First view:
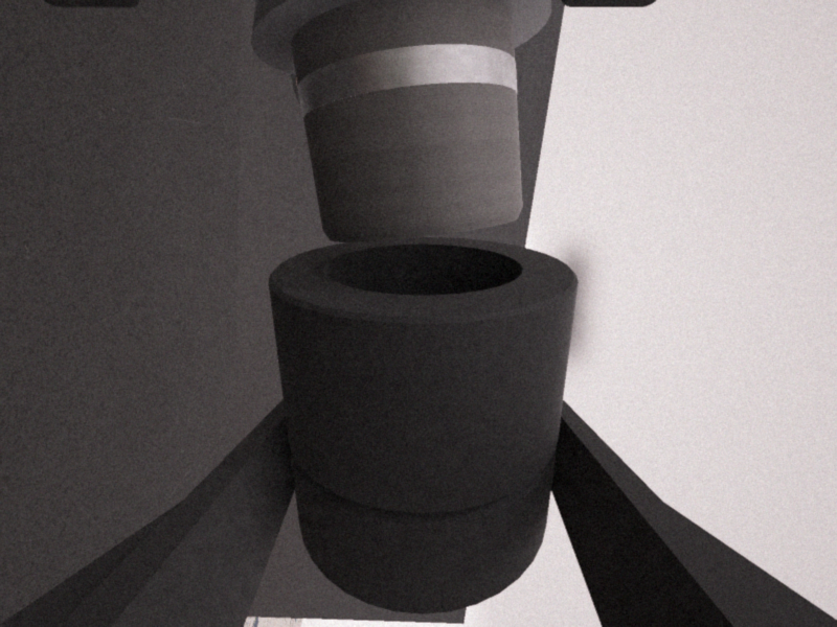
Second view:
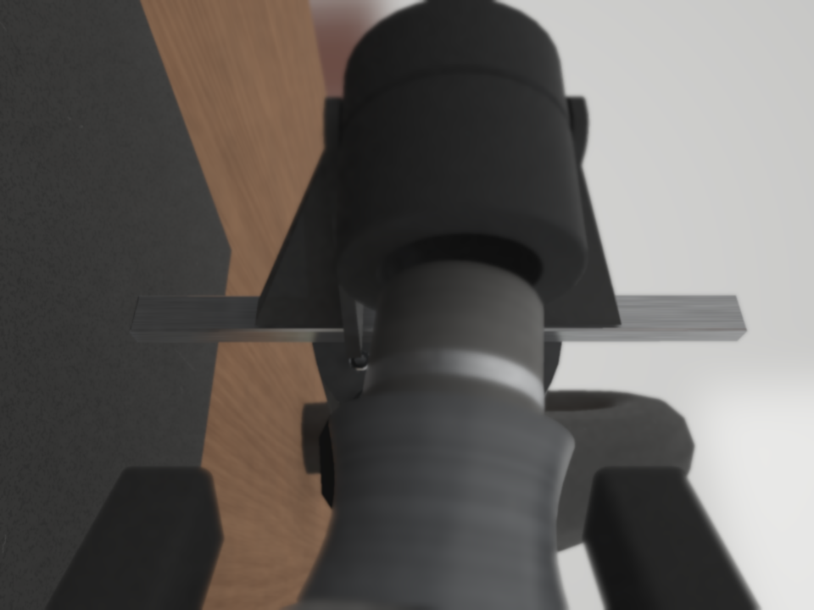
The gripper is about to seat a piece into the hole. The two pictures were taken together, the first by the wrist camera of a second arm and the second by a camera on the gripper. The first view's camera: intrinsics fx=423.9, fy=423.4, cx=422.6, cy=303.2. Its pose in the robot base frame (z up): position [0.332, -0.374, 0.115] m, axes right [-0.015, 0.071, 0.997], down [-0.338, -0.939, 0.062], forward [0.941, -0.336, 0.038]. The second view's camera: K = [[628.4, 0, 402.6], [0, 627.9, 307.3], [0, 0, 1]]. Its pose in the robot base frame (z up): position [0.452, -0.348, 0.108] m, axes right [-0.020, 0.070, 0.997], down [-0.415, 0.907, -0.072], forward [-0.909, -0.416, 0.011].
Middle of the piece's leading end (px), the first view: [423, 227]
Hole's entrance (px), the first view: [423, 264]
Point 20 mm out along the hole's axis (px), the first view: [423, 62]
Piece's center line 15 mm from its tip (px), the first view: [406, 76]
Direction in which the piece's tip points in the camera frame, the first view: [0.11, 0.96, 0.25]
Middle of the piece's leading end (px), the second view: [459, 305]
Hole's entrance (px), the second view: [459, 275]
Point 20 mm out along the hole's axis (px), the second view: [465, 425]
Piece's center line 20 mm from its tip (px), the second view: [447, 455]
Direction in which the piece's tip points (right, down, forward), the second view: [0.11, -0.87, 0.49]
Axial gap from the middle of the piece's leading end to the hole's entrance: 4.2 mm
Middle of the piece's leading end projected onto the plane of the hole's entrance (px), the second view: [458, 276]
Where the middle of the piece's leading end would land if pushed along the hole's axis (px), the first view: [423, 264]
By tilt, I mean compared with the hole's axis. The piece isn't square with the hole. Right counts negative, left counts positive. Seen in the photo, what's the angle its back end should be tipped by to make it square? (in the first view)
-6.5°
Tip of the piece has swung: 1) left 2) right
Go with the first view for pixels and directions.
2
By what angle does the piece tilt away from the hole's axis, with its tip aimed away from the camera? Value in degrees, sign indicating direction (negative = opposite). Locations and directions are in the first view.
-4.9
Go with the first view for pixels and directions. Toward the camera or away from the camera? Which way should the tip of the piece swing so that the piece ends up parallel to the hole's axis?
Away
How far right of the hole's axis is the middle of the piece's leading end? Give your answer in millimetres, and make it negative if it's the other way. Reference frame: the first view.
0.0
